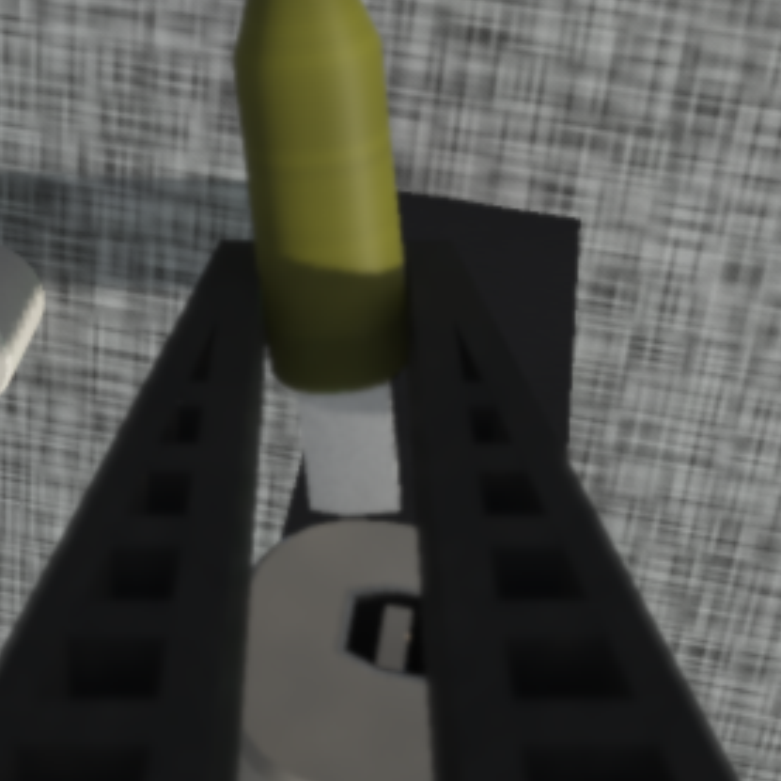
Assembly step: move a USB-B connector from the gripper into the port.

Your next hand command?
Swing the USB-B connector's tail end 11 degrees right and 9 degrees closer to the camera, pivoting on its tip. Turn it 9 degrees clockwise, as seen from its tail end. Move the USB-B connector 5 mm right and 5 mm closer to the camera. Then guide it straight in.
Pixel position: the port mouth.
(395, 630)
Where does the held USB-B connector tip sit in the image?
(354, 487)
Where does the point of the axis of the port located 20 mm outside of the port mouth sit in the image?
(417, 448)
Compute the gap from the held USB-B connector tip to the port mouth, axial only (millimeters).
10 mm
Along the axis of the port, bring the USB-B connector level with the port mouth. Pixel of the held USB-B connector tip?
(345, 578)
